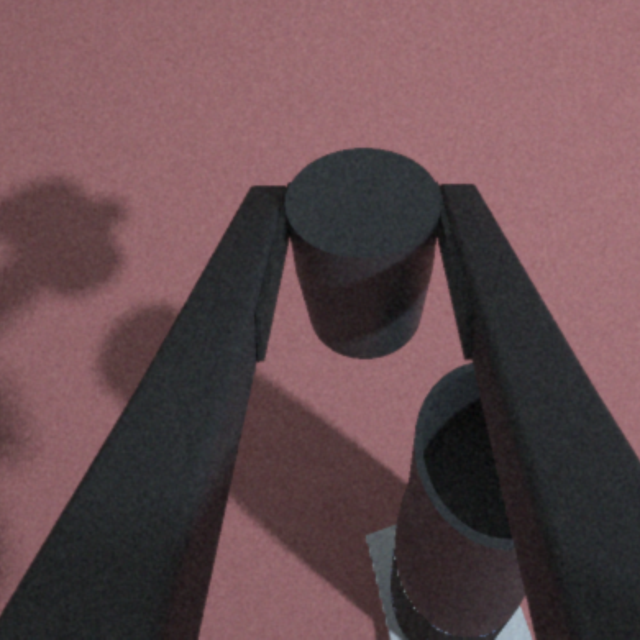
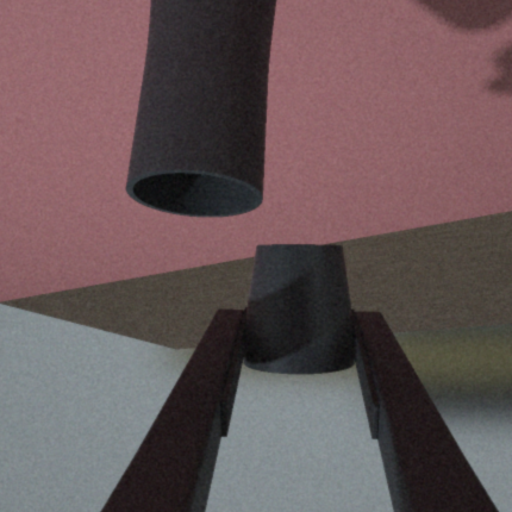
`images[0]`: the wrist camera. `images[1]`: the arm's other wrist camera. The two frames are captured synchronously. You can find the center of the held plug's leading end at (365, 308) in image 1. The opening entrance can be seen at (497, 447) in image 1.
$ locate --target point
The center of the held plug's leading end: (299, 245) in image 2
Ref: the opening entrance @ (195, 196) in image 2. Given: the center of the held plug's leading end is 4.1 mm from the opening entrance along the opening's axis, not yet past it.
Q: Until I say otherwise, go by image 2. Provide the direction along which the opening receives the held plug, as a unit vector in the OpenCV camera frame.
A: [0.01, -0.93, 0.37]

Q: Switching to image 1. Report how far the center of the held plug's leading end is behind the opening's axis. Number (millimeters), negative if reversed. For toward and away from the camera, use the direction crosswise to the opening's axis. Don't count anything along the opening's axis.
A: 16.1

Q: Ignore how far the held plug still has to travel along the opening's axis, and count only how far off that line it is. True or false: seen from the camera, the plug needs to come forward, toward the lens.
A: True

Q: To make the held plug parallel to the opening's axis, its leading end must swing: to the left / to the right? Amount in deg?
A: left, 4°

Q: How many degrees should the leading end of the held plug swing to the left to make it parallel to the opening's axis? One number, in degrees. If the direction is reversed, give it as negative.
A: 4

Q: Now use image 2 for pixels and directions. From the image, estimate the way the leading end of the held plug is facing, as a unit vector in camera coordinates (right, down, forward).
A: [0.00, -0.99, 0.15]

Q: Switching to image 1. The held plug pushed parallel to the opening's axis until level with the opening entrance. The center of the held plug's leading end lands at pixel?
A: (365, 318)

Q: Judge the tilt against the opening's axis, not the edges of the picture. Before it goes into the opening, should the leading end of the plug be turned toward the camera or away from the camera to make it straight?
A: away

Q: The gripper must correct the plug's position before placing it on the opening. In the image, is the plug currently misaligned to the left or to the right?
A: To the left

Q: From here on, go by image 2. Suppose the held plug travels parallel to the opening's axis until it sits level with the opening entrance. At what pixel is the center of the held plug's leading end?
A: (299, 229)

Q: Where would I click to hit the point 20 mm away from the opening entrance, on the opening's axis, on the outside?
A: (185, 297)

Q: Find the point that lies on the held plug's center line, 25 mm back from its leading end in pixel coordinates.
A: (299, 355)

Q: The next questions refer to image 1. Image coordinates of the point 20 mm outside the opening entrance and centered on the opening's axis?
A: (514, 399)

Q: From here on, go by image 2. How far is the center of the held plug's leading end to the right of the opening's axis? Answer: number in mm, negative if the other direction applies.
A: 22.9
